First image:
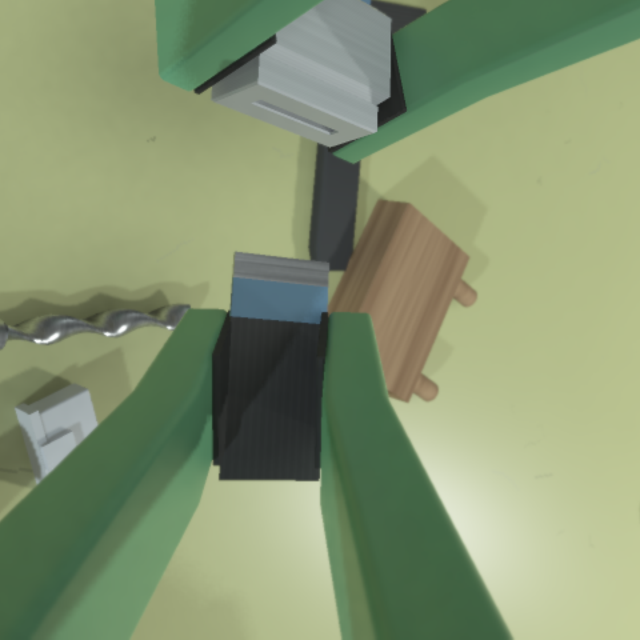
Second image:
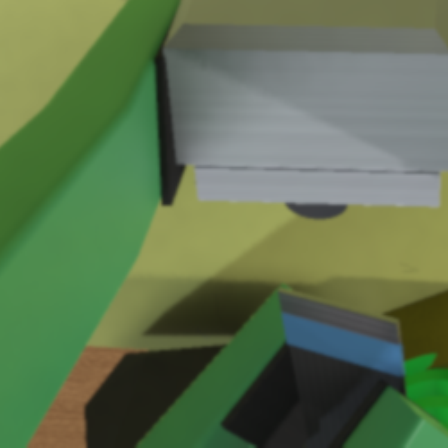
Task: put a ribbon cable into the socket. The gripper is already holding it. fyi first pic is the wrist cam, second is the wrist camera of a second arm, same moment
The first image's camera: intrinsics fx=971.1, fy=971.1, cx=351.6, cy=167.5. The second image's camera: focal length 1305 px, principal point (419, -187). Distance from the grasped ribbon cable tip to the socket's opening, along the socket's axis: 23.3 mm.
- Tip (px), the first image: (282, 257)
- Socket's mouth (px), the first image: (296, 118)
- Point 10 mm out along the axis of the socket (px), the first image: (294, 175)
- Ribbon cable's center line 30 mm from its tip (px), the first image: (271, 453)
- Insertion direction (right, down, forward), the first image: [0.02, -0.94, 0.34]
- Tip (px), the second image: (337, 305)
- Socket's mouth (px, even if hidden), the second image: (324, 171)
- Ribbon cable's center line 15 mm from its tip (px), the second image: (348, 383)
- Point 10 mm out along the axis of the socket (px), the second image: (327, 237)
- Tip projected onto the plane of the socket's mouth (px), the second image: (329, 158)
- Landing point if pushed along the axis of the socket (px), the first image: (289, 122)

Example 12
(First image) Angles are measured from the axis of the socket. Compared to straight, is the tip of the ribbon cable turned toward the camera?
Yes

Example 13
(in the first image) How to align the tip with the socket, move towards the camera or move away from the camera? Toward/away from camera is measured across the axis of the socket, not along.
Towards

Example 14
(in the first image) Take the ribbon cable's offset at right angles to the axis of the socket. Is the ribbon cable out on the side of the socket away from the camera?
Yes

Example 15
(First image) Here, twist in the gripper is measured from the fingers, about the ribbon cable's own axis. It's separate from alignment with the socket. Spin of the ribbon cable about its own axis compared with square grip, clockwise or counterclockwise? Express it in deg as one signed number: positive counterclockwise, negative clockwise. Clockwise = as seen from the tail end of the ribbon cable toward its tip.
-28

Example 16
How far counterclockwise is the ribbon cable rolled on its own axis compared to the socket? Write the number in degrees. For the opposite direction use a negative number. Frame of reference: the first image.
18

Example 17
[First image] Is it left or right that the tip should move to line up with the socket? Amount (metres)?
Right, 0.0012 m

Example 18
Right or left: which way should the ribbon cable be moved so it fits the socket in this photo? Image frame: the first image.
right
